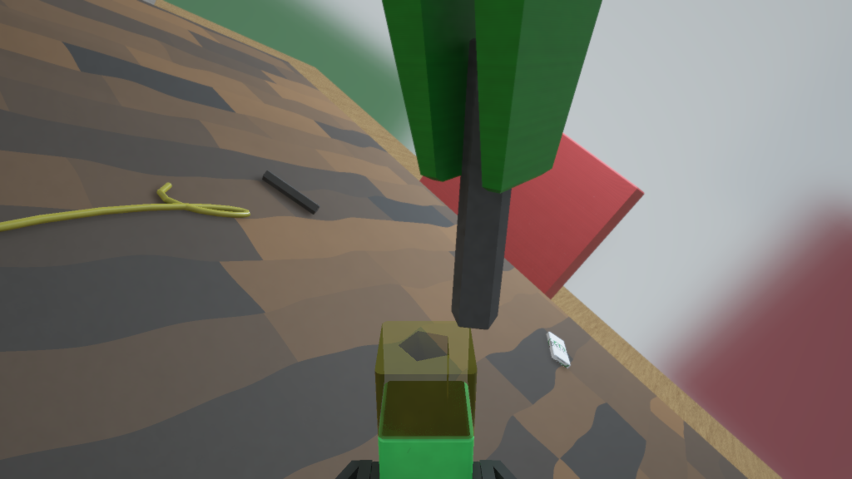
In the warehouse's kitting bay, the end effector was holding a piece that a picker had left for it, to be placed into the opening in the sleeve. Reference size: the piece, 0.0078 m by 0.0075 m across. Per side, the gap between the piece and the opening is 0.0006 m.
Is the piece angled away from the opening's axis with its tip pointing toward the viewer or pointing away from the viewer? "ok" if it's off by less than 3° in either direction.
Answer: ok

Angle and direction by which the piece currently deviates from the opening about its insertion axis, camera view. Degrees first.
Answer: 25.5° clockwise

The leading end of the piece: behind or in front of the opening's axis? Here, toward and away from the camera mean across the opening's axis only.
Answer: In front

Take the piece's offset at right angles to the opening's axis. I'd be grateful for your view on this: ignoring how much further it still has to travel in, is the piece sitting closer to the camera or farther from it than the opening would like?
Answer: closer

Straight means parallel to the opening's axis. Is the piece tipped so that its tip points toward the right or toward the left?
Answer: Its tip points toward the left.

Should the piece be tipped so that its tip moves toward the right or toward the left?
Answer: Its tip should move toward the right.
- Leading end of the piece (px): (473, 318)
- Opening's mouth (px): (425, 345)
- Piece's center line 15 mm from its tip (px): (481, 234)
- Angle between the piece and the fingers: 2.6°
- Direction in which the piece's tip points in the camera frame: [-0.04, 0.93, 0.37]
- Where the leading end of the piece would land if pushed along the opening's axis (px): (472, 351)
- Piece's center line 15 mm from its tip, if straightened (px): (477, 234)
